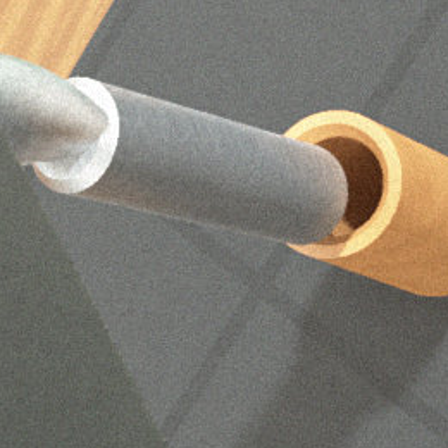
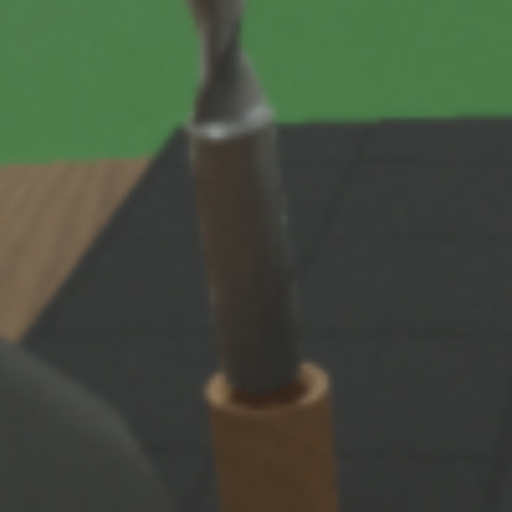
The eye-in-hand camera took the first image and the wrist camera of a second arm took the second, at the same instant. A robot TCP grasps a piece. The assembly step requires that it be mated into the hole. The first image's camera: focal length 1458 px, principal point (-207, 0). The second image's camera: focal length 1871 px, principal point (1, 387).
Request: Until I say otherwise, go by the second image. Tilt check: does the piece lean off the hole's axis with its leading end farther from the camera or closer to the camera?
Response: farther

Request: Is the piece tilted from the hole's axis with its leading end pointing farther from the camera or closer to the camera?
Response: farther

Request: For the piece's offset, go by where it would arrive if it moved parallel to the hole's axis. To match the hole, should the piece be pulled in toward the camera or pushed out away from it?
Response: Pushed out

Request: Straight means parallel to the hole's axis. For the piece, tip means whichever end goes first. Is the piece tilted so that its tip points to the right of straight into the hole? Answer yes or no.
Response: yes

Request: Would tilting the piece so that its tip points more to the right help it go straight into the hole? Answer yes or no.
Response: no
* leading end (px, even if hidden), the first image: (307, 195)
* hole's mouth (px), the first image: (329, 183)
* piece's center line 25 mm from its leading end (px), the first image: (181, 163)
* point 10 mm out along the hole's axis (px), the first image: (286, 165)
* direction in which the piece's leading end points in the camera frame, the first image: [0.78, 0.23, 0.58]
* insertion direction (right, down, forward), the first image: [0.74, 0.29, 0.60]
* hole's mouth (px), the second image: (267, 386)
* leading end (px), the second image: (263, 376)
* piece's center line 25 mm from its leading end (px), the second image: (244, 234)
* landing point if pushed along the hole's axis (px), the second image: (264, 393)
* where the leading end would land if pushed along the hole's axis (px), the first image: (319, 200)

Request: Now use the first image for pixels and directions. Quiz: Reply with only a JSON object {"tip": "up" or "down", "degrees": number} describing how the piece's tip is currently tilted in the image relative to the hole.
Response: {"tip": "up", "degrees": 4}
